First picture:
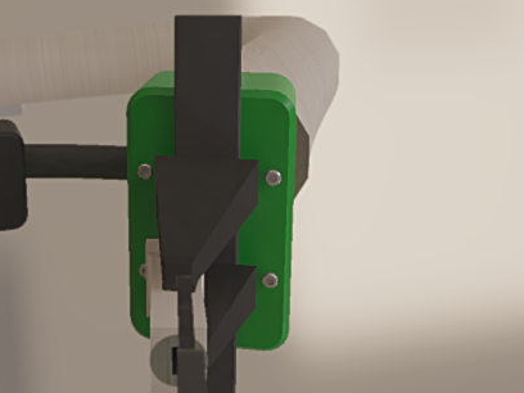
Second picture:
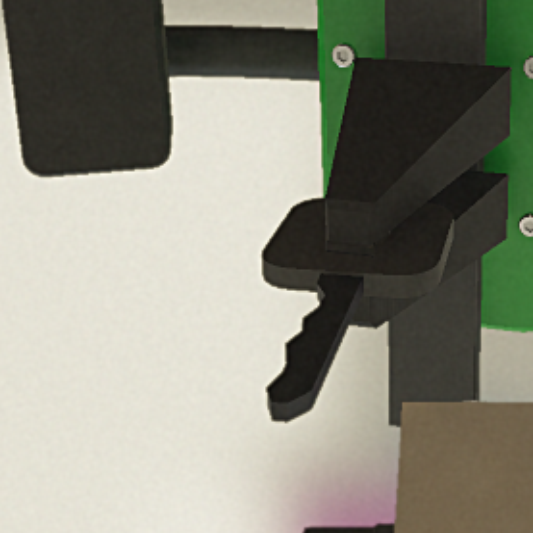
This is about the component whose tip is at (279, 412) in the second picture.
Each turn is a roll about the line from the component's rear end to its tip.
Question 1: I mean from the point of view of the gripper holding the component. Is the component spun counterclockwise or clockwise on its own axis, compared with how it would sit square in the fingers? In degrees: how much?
0°
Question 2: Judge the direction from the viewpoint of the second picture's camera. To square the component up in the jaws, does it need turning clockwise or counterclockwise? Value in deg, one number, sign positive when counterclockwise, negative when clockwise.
0
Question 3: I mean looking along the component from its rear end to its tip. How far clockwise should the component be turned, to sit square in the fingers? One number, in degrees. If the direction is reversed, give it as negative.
0
